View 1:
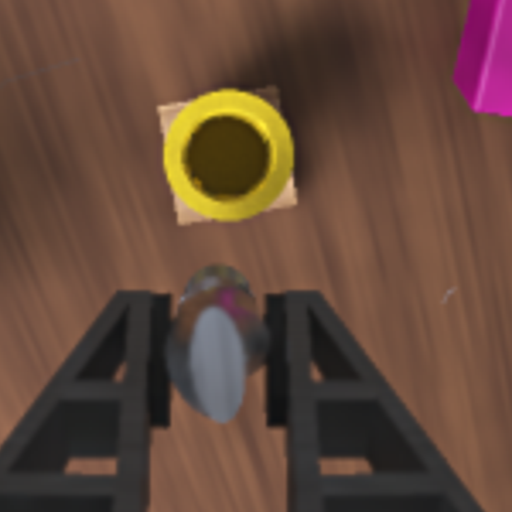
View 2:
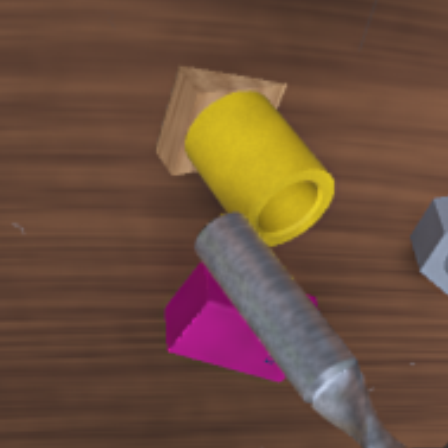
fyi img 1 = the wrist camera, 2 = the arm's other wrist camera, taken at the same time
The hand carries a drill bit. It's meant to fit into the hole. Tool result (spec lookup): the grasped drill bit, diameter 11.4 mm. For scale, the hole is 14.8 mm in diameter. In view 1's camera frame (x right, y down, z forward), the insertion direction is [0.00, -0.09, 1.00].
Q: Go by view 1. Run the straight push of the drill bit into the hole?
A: No. Tilt the drill bit's rear end 2° down in the image, pivoting on its leading end. Move the drill bit 2 mm right and 24 mm up in the image. Then push it straight in.
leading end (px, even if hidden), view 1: (218, 297)
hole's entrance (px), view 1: (228, 155)
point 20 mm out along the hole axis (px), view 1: (229, 155)
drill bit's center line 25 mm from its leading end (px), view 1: (218, 310)
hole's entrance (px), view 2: (290, 209)
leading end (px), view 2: (218, 231)
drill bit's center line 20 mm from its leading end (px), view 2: (275, 307)
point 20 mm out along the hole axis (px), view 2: (341, 276)
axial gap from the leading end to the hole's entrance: 6 mm
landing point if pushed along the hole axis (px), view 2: (202, 208)
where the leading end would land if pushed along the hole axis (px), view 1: (218, 293)
